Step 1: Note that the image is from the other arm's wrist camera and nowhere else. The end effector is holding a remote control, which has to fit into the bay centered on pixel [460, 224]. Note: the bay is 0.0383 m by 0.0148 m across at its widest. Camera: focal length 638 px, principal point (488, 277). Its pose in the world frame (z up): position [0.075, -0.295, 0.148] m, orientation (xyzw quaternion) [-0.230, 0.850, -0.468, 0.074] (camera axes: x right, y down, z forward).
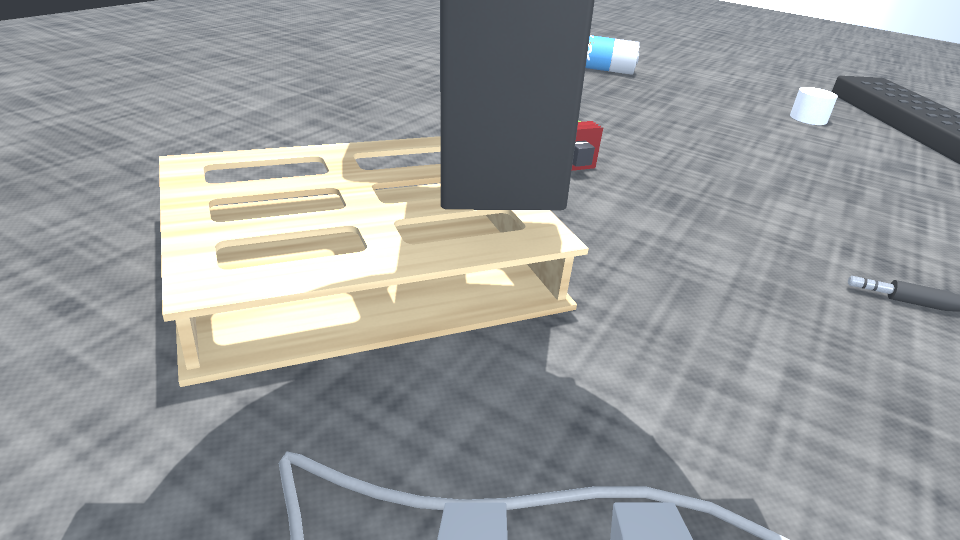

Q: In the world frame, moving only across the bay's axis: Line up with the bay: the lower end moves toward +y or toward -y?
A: +y
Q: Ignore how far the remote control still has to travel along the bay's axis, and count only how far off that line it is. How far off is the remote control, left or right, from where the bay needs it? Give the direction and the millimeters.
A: 11.7 mm right
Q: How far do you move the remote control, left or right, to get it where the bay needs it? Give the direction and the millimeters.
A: 11.7 mm left
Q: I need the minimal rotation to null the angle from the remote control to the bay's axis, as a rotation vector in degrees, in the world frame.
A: [4, -1, 0]
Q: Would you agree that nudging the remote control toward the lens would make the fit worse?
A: No
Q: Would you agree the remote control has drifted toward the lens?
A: No
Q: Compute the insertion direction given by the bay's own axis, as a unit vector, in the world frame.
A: [0.00, 0.00, -1.00]
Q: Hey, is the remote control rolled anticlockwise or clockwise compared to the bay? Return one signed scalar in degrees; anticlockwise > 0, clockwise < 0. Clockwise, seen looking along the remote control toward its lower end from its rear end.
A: -20
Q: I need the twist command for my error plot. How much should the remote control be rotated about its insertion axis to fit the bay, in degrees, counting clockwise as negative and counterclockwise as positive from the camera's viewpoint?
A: 20°
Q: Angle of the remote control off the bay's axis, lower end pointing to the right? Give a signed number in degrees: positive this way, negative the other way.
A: +3
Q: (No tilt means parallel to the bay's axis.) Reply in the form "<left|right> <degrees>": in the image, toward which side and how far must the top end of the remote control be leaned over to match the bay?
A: right 3
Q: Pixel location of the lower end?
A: (502, 199)
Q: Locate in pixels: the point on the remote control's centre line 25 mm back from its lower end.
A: (507, 118)
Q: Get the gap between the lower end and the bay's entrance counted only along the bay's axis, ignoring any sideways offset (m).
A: 0.0092
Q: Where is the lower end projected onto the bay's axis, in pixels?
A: (462, 197)
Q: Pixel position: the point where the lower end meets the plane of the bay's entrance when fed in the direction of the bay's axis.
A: (499, 226)
